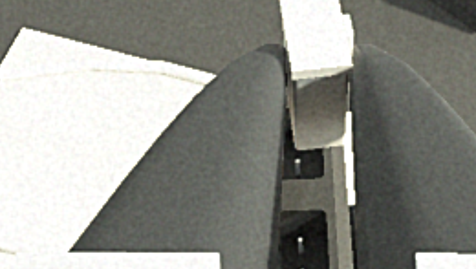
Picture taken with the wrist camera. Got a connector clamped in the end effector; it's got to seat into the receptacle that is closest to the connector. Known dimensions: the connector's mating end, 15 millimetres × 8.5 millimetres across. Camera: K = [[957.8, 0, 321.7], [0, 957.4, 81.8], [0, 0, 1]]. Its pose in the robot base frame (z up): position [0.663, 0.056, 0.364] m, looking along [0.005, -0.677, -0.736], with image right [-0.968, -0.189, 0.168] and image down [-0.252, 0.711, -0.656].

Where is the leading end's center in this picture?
[314, 113]
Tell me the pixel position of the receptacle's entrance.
[297, 142]
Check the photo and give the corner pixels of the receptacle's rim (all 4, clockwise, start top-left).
[270, 108], [320, 106], [324, 178], [271, 180]
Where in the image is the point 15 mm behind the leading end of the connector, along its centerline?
[314, 56]
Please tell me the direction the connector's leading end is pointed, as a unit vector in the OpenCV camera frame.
[0.00, 0.63, 0.77]
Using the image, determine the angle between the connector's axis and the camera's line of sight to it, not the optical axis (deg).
37°
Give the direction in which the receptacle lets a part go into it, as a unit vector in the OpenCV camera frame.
[0.00, 0.63, 0.77]
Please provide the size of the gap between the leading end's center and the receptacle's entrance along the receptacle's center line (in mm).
8 mm
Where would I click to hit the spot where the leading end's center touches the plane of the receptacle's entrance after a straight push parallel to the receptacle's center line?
[314, 141]
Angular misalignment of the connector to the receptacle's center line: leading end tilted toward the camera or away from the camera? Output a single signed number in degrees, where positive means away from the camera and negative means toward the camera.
0
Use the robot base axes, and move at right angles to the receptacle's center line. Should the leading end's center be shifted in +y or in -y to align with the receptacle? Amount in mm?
+y, 1 mm
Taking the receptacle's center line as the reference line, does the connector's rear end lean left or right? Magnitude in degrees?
0°
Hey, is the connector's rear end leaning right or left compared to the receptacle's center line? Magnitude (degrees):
0°
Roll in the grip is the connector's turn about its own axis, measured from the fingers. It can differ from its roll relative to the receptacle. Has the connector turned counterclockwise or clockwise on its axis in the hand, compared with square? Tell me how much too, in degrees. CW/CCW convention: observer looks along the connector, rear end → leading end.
counterclockwise, 8°
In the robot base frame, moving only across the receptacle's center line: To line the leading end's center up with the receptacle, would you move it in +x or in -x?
+x
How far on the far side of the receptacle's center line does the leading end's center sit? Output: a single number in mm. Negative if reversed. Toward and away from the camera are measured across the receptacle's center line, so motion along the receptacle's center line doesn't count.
0
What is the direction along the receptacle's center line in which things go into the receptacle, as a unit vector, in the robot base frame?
[-0.15, -0.07, -0.99]
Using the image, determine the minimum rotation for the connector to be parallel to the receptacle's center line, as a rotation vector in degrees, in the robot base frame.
[0, 0, 0]
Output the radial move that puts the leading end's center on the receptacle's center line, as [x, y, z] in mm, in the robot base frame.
[3.1, 0.8, -0.5]
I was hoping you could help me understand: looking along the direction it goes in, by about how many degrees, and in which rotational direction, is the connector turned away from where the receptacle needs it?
6° counterclockwise
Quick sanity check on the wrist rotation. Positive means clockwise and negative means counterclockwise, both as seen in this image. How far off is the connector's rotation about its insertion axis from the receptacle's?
-6°
